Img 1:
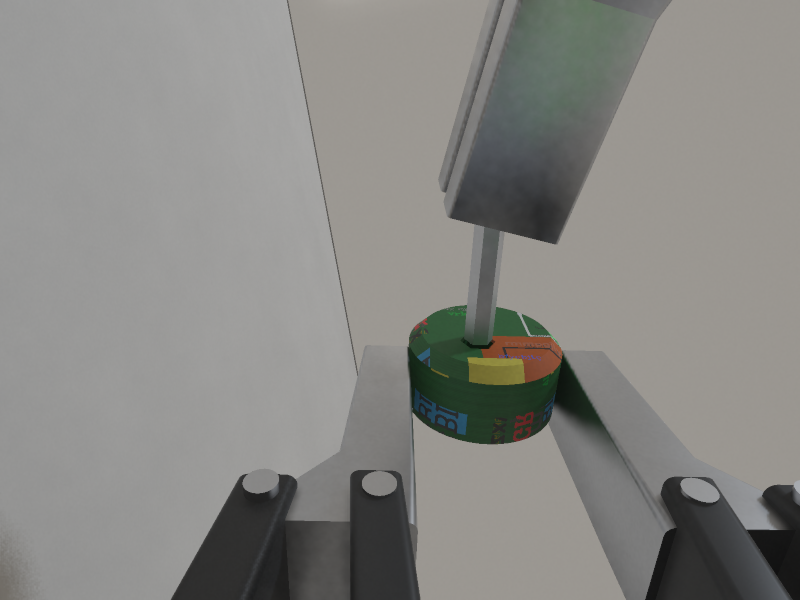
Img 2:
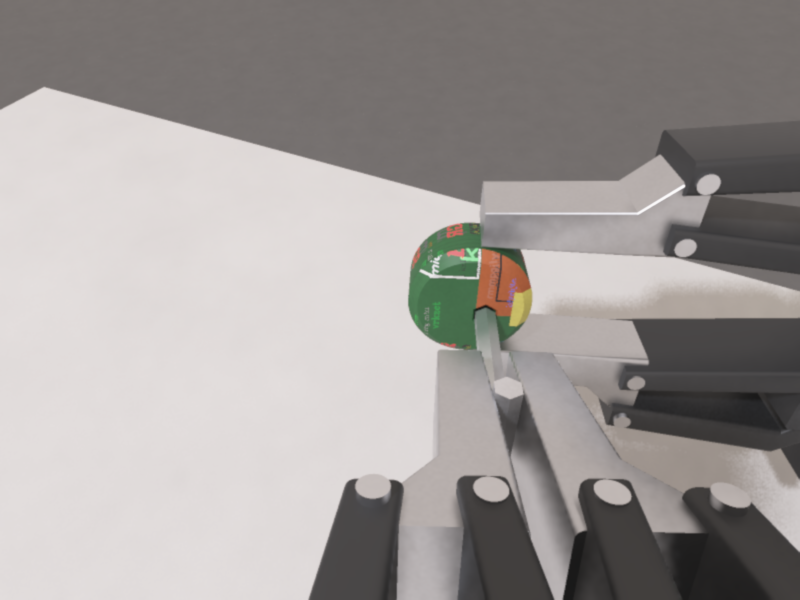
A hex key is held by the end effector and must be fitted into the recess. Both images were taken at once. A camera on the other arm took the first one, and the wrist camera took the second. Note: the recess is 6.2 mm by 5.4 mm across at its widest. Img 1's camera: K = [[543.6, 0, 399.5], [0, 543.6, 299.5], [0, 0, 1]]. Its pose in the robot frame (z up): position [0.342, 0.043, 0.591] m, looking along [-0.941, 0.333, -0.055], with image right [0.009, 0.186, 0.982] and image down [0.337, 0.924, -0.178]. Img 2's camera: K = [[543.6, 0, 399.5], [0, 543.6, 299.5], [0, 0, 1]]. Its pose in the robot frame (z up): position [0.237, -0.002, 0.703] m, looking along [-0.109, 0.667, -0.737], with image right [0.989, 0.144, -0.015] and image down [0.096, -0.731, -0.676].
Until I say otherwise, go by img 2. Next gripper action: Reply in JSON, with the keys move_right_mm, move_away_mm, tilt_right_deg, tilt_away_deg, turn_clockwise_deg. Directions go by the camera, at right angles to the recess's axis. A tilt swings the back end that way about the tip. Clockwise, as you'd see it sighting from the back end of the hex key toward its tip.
{"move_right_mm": 0.0, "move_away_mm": 0.0, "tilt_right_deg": 0, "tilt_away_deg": 0, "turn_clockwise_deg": 0}

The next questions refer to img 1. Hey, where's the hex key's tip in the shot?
(478, 340)

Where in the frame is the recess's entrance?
(477, 341)

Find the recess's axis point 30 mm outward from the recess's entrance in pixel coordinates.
(493, 191)

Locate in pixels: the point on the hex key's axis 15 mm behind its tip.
(485, 270)

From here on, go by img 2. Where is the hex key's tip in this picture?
(484, 315)

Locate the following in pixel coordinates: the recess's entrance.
(484, 315)

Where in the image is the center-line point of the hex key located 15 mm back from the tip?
(489, 355)

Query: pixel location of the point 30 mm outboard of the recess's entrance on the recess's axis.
(494, 401)

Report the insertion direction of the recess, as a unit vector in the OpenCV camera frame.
[0.06, -0.57, 0.82]

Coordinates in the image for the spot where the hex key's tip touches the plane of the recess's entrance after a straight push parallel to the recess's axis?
(484, 315)

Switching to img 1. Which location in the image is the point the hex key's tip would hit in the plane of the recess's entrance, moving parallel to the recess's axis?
(477, 341)

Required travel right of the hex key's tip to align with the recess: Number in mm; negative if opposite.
0.0
